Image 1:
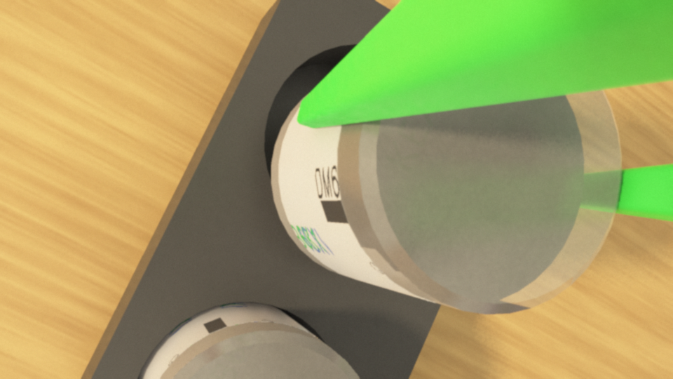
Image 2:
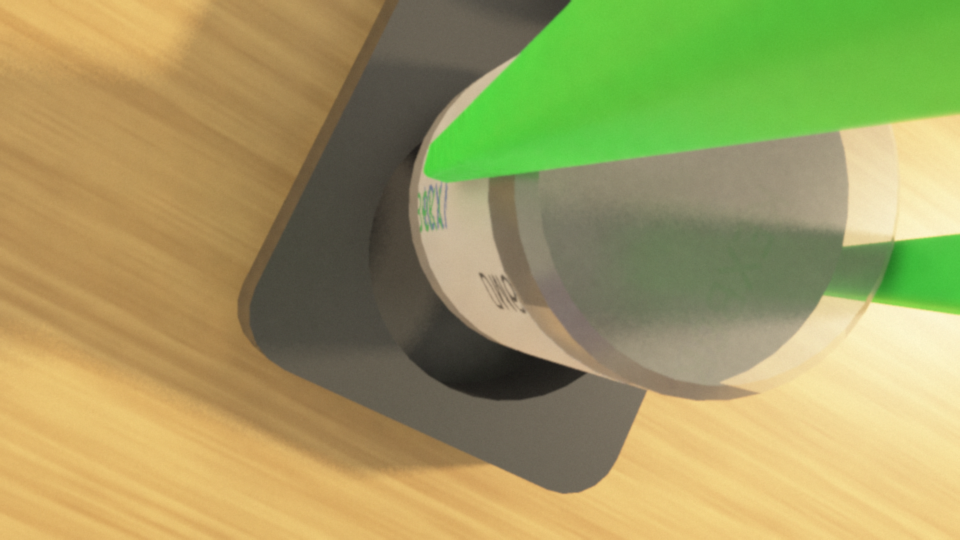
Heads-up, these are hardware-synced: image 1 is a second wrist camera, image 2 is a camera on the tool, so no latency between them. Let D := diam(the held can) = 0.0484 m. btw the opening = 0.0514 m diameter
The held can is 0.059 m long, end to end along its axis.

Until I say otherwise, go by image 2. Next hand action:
Move the held can 7.6 mm down in the image and 3.5 mm toward the camera. Then push it straight in.
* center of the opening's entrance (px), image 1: (363,145)
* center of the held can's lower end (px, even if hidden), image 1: (368,176)
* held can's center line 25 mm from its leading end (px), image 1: (413,171)
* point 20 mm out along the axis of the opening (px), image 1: (393,140)
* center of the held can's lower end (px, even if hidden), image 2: (547,208)
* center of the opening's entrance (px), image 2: (511,256)
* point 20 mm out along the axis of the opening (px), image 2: (553,254)
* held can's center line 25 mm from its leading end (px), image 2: (606,201)
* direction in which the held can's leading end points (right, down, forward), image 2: [-0.27, -0.02, 0.96]
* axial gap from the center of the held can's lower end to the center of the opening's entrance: 10.7 mm
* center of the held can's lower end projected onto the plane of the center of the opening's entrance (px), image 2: (525,211)
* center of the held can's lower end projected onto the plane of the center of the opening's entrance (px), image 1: (353,176)
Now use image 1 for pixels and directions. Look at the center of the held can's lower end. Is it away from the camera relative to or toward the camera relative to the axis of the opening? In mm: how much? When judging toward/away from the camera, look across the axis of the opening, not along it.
3.7 mm toward
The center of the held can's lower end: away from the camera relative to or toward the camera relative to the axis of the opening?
toward
